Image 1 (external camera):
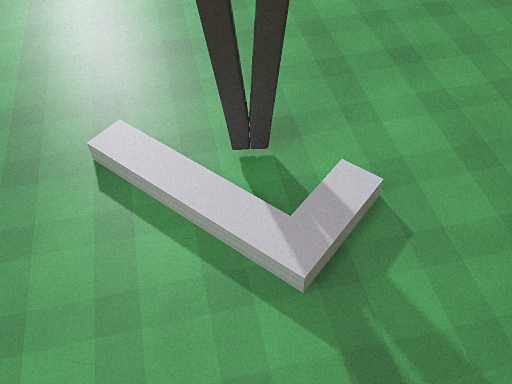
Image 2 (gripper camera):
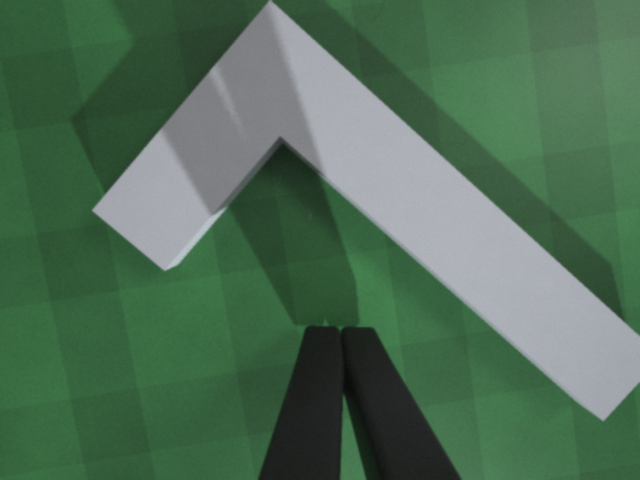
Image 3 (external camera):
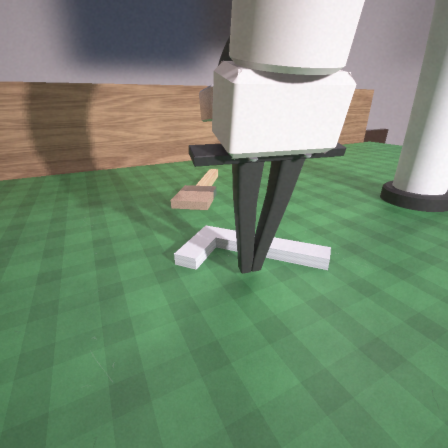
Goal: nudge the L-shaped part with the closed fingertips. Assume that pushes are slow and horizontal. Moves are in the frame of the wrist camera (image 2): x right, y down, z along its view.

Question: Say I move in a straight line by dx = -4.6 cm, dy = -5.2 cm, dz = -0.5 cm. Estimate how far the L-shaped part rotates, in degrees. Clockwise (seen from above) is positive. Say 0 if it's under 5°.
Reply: 18
